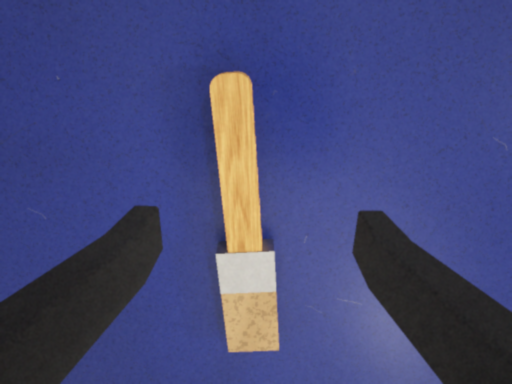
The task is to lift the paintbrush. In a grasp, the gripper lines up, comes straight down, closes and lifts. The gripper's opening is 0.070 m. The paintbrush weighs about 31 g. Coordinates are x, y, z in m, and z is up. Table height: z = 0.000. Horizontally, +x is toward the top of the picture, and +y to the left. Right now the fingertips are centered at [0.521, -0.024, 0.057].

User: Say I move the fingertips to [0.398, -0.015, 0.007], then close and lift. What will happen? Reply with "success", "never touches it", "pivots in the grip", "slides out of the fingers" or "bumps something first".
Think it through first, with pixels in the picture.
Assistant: Open fingertips: [189, 360] and [299, 363]
Their height above the table: 0.007 m
Way in: clear.
Between the pads: nothing. They close 0.004 m to the side of it.
Answer: never touches it

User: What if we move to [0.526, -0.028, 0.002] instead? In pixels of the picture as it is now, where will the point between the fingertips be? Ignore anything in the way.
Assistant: [267, 168]

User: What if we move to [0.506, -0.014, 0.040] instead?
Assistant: [235, 240]

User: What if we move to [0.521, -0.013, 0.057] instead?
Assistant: [226, 230]

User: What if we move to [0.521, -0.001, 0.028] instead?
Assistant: [207, 198]
